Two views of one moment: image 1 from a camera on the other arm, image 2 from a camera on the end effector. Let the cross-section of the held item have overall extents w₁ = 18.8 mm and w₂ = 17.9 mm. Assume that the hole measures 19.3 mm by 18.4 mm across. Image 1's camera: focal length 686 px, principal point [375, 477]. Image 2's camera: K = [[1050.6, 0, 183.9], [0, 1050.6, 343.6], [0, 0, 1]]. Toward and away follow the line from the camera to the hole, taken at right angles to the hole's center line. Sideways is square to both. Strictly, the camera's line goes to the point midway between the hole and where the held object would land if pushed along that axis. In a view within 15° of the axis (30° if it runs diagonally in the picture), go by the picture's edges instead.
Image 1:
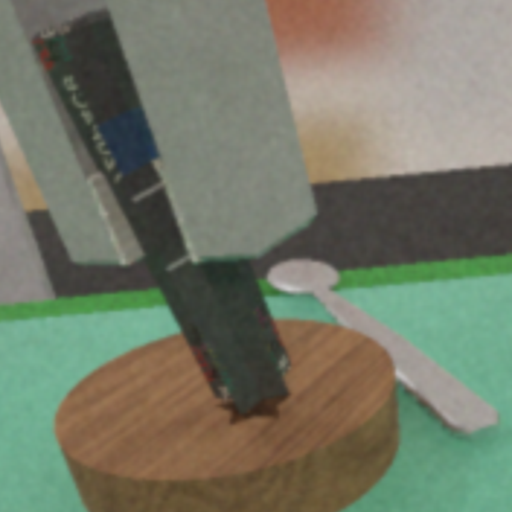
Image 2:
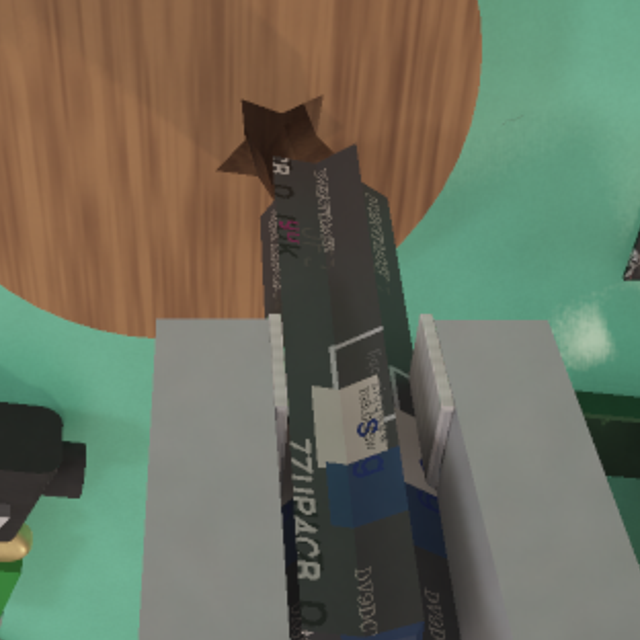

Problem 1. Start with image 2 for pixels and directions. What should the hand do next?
Swing the held item's rear end 9 deg right and 9 deg towards the camera, pivoting on its tip. Roll it 11 deg clockwise, as seen from its rear end. Move the held item 3 mm left and 5 mm towards the camera. Then guide it straight in.
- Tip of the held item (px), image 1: [258, 390]
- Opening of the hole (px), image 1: [254, 405]
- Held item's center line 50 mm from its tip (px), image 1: [153, 163]
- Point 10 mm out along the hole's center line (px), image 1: [246, 366]
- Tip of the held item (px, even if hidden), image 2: [320, 188]
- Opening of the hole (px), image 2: [280, 148]
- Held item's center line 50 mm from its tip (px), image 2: [350, 478]
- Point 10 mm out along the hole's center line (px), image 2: [291, 181]
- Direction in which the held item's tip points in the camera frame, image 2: [0.02, -0.76, 0.65]
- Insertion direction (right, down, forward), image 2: [-0.09, -0.61, 0.78]
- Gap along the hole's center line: 7 mm
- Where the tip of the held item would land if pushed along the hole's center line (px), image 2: [312, 166]
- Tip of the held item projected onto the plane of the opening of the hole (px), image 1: [263, 415]

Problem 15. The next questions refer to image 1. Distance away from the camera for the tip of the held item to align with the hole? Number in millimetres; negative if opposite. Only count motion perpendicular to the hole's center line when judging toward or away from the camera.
6

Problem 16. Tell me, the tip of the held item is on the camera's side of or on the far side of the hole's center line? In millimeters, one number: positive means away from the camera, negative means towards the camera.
-6
